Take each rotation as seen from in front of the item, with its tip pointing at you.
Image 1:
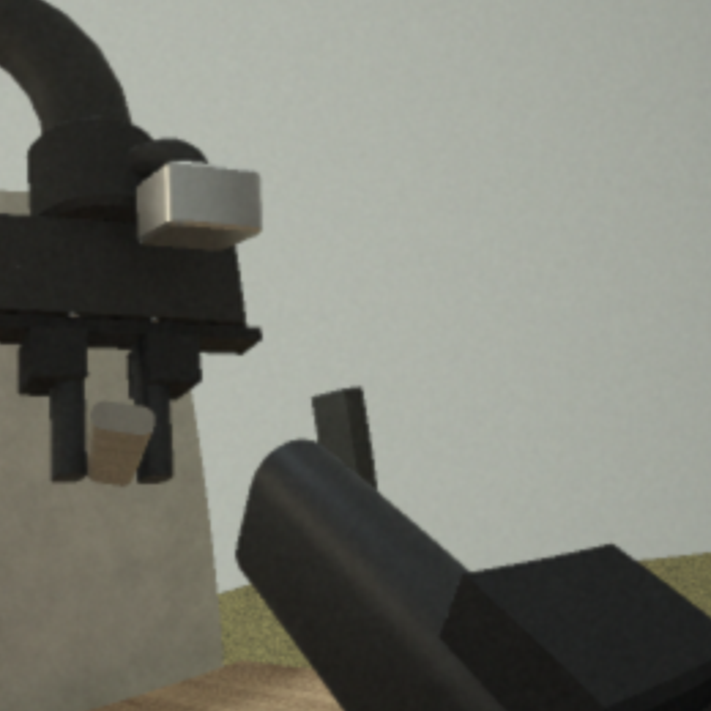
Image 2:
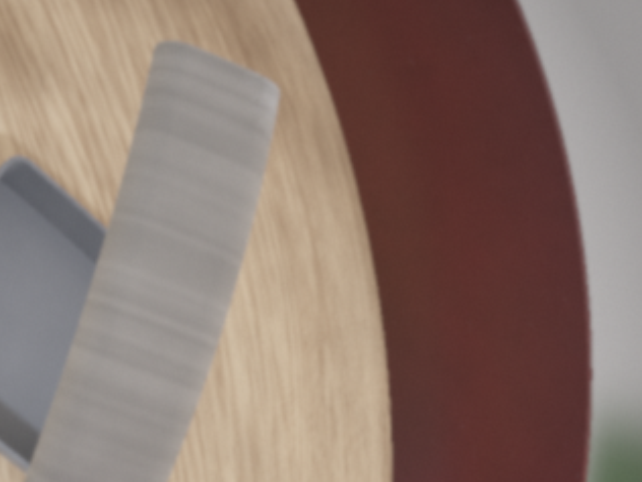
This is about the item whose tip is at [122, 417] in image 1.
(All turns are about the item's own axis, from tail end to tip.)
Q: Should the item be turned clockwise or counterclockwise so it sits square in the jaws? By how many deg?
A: Counterclockwise, 11 degrees

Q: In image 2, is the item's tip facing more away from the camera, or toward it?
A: Away

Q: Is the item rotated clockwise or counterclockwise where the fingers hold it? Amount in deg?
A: Clockwise, 11 degrees
